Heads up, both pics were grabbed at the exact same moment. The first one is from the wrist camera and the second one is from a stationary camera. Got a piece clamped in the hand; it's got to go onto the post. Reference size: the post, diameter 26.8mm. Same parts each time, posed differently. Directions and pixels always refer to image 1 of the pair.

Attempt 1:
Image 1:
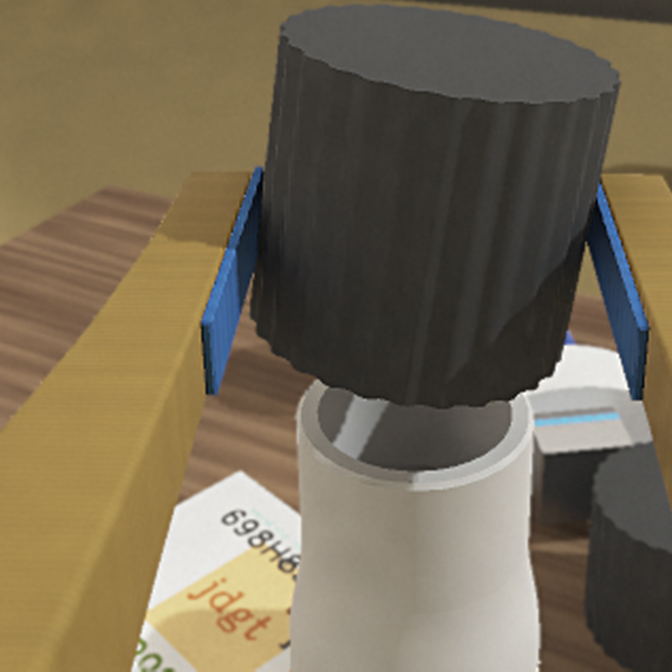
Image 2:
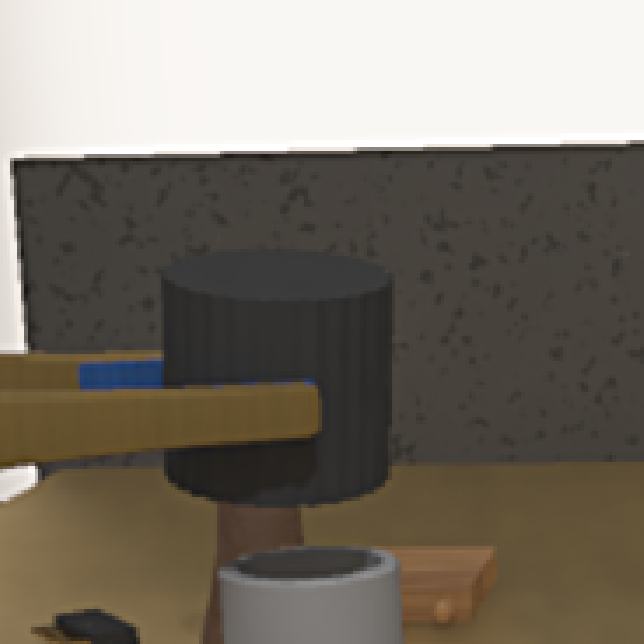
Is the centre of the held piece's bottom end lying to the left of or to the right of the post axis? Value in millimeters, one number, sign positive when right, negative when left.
-0.9
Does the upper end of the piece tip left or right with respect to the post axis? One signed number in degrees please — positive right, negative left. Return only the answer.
8
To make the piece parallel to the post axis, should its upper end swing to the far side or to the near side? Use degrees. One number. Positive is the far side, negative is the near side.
-3
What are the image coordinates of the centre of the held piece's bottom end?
(406, 321)

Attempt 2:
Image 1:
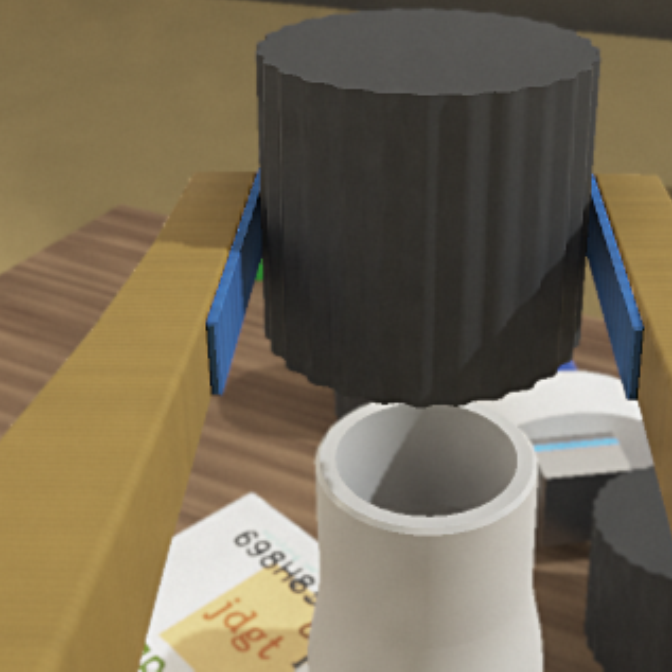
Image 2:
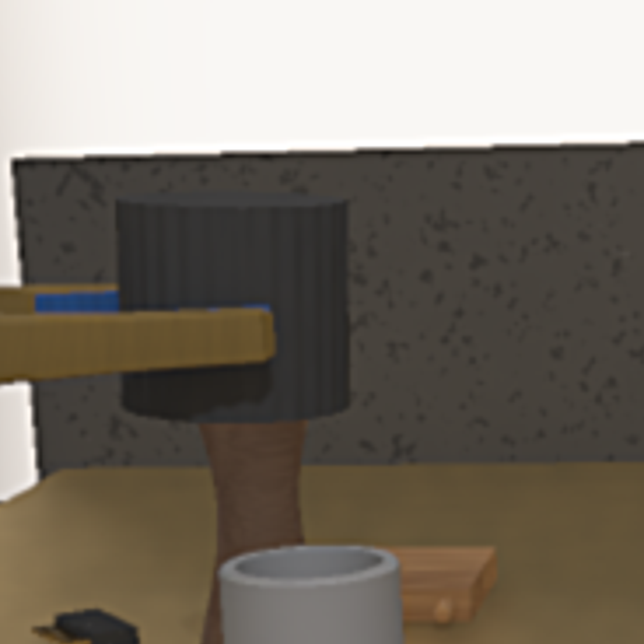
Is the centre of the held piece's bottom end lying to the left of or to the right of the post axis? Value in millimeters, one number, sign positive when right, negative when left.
-0.6
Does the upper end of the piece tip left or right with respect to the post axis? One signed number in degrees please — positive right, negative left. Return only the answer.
1
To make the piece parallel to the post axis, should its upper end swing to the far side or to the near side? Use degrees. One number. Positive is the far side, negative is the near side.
-3
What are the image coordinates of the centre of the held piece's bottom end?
(421, 322)

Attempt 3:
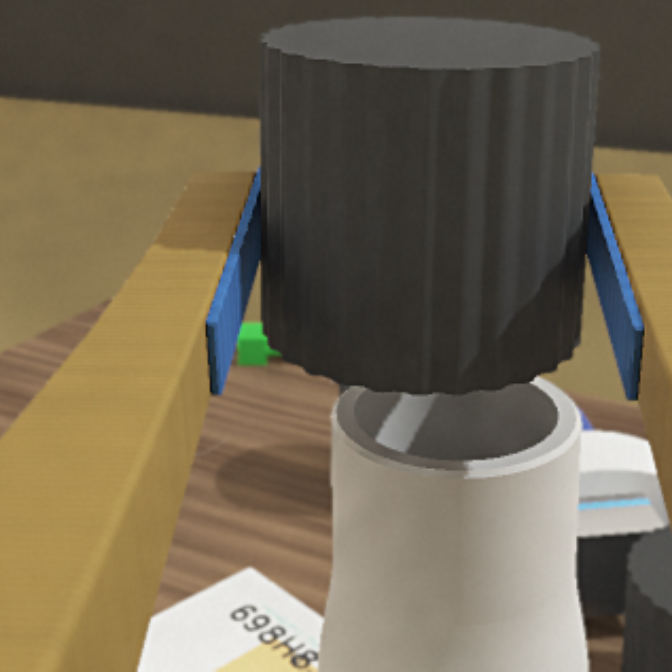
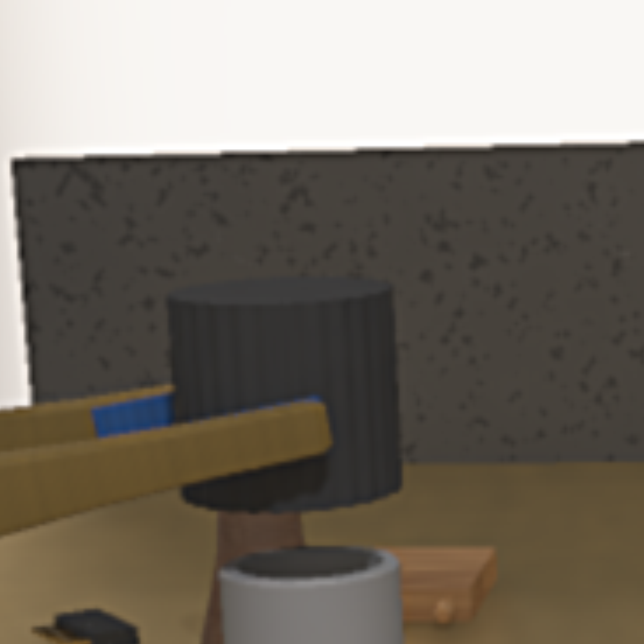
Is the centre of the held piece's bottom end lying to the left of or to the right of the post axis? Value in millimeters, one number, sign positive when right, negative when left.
-3.8
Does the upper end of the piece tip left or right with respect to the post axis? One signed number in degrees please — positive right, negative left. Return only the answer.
1
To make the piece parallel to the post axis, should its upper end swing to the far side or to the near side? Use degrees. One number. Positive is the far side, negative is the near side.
0
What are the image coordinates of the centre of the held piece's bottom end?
(420, 324)

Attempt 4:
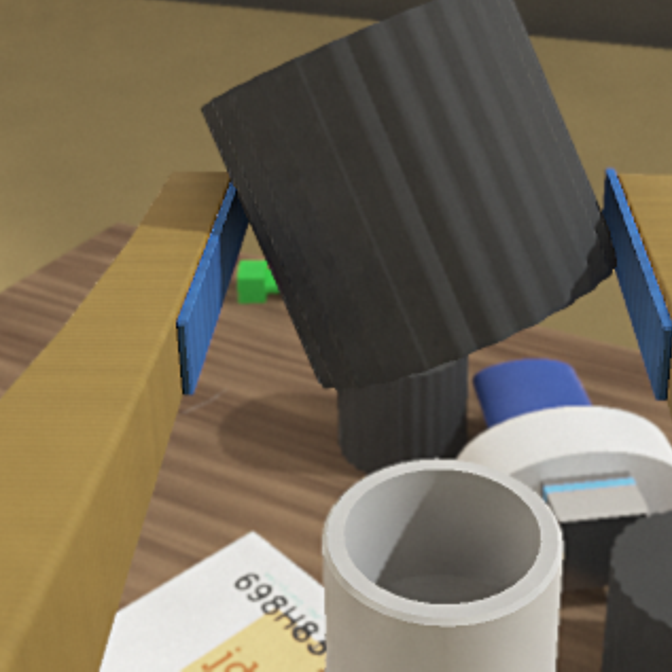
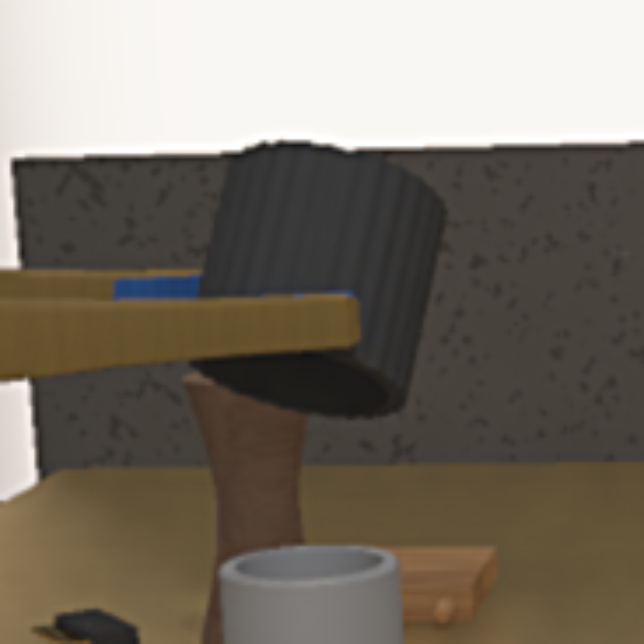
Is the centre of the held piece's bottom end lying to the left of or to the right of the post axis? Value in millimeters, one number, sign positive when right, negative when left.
2.3
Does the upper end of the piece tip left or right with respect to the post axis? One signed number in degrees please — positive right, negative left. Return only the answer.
-24
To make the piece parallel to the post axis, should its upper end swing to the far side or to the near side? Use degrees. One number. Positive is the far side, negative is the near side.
-19
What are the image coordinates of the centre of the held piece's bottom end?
(467, 316)

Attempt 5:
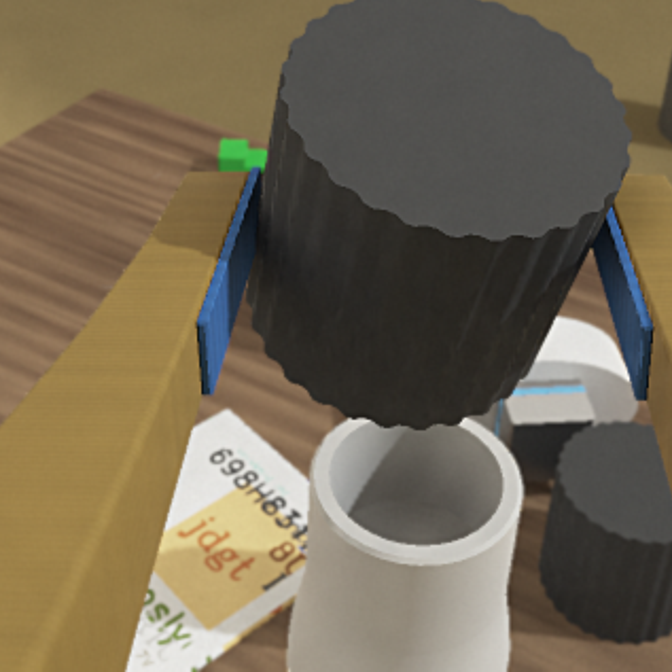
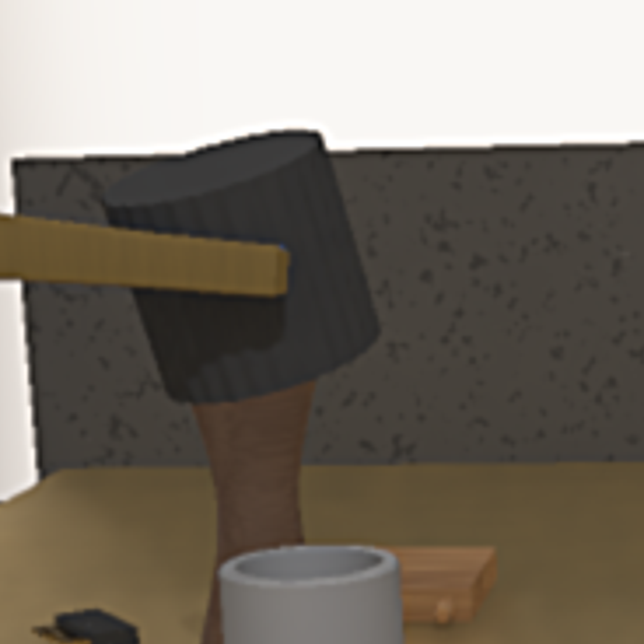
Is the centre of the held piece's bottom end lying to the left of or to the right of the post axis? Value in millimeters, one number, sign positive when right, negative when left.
-4.4
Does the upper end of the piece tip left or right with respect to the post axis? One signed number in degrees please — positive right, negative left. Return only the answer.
8
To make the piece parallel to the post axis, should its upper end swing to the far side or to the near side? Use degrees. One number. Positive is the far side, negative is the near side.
14
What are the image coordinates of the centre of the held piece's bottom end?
(395, 297)
